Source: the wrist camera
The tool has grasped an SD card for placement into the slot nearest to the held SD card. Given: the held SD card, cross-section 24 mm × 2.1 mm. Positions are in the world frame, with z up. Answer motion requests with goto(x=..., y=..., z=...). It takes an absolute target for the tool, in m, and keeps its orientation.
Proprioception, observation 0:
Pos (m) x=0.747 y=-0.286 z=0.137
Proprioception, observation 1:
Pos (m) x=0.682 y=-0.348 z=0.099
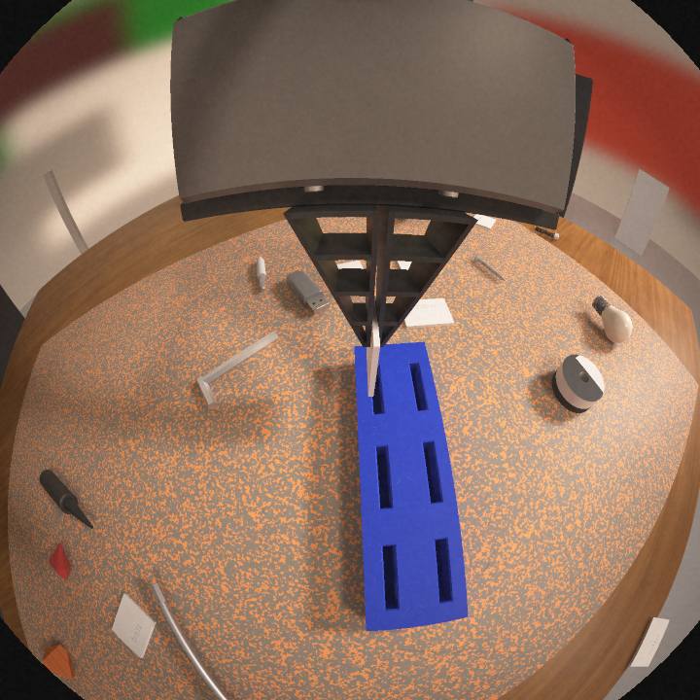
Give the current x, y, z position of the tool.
x=0.682 y=-0.348 z=0.099

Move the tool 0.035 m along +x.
goto(x=0.717, y=-0.348, z=0.099)

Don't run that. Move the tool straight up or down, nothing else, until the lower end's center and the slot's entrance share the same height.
goto(x=0.682, y=-0.348, z=0.085)
